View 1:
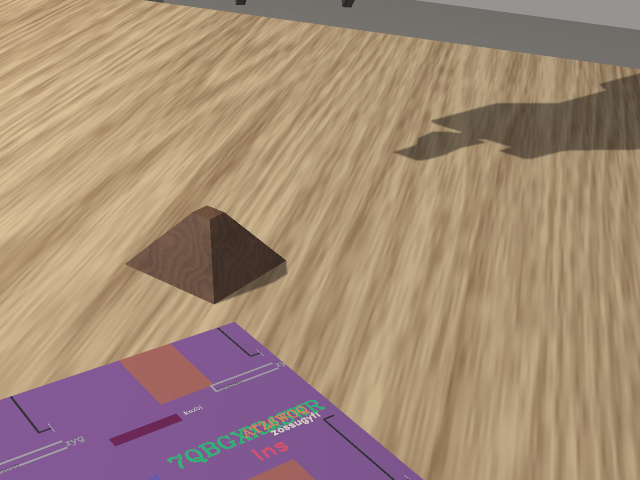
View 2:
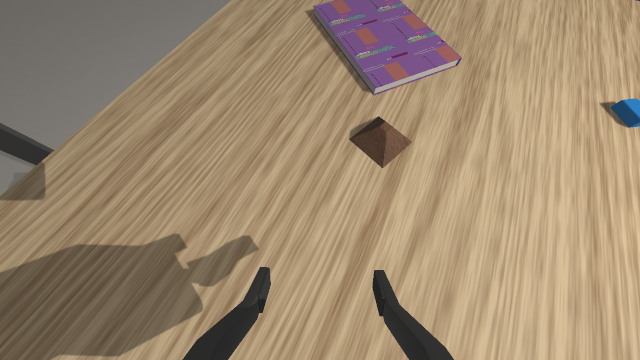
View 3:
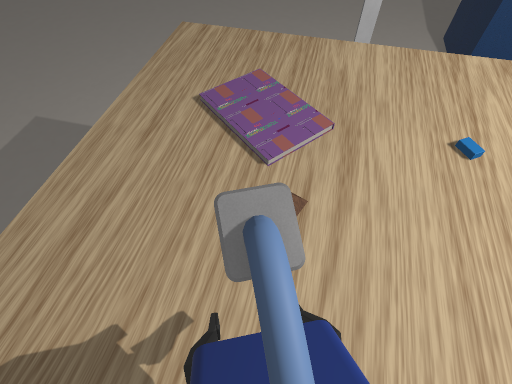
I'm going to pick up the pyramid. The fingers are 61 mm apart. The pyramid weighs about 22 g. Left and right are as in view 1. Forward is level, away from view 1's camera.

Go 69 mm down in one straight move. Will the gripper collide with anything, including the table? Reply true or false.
false
